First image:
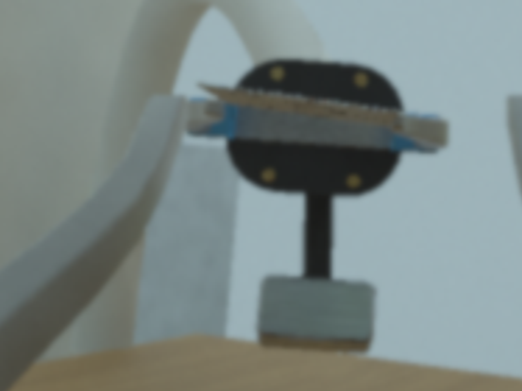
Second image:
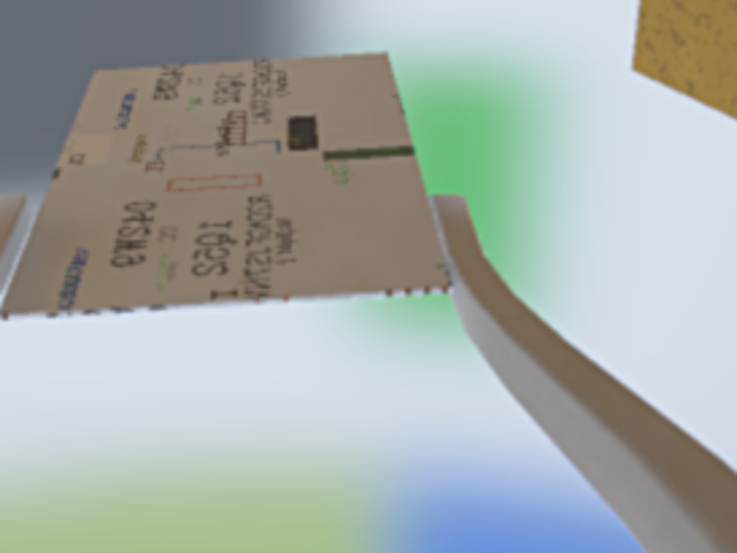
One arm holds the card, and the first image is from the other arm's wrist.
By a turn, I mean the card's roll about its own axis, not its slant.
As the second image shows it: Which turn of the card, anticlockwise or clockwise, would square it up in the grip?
clockwise
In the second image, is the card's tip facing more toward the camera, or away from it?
away
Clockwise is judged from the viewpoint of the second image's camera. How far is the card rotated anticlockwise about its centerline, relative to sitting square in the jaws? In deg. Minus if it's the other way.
4
